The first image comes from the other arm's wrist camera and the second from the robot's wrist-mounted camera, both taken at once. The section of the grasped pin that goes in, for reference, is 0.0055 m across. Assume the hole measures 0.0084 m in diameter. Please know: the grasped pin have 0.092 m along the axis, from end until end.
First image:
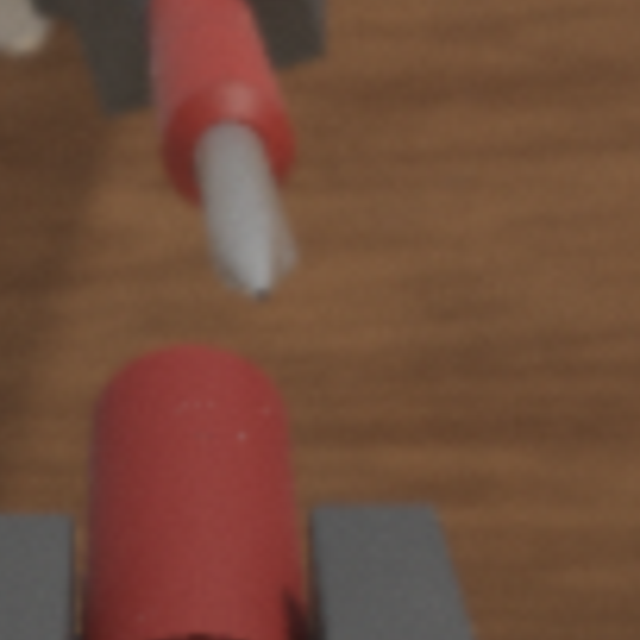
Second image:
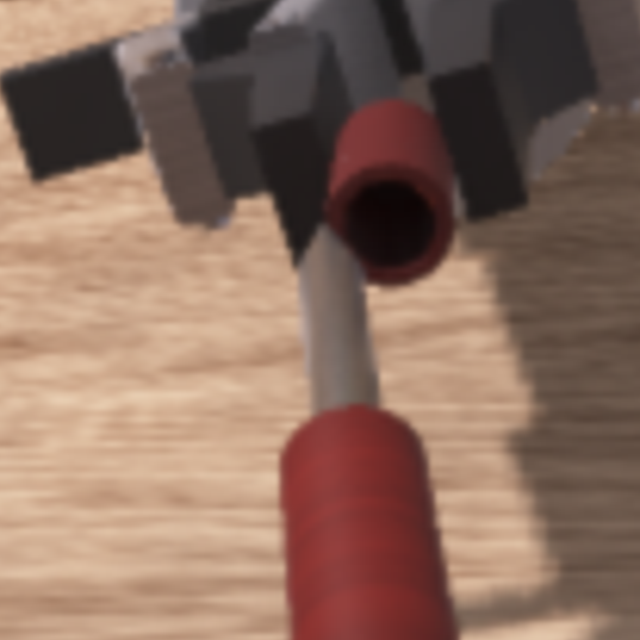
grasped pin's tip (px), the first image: [261, 294]
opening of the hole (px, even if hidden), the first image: [189, 429]
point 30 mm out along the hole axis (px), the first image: [183, 182]
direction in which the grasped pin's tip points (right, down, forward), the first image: [0.04, 0.14, -0.99]
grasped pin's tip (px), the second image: [323, 228]
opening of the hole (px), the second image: [390, 226]
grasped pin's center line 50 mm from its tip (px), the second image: [368, 593]
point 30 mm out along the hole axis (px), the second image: [385, 334]
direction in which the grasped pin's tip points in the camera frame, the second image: [-0.10, -0.47, 0.88]
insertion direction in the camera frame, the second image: [-0.01, -0.26, 0.96]
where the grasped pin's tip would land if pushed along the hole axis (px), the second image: [327, 201]
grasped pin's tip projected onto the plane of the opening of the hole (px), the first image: [268, 374]
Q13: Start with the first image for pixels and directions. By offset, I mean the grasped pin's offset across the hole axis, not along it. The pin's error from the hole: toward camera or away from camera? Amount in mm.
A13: Toward camera, 3.6 mm.
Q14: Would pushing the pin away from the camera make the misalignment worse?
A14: No
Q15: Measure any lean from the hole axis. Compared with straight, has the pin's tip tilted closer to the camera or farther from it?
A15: Closer to the camera.
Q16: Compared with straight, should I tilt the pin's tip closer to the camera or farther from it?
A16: Farther from the camera.
